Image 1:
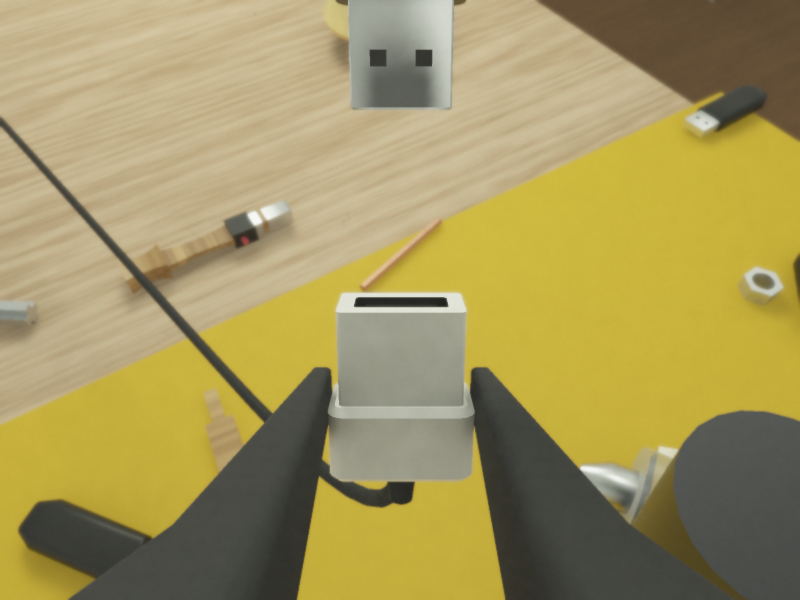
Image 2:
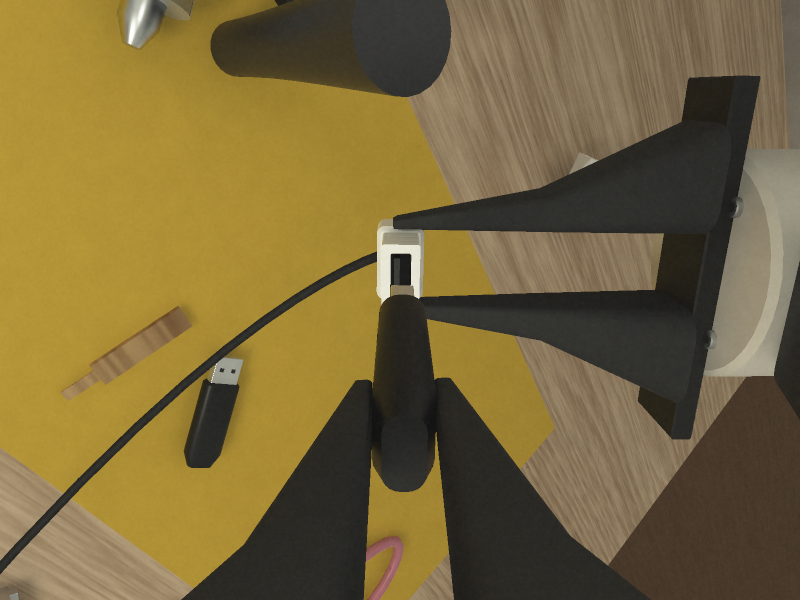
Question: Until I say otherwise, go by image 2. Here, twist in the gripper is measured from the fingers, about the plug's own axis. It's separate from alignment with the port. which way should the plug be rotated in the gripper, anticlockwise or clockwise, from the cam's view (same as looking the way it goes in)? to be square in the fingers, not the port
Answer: anticlockwise
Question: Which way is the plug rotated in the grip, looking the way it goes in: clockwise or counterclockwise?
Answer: clockwise
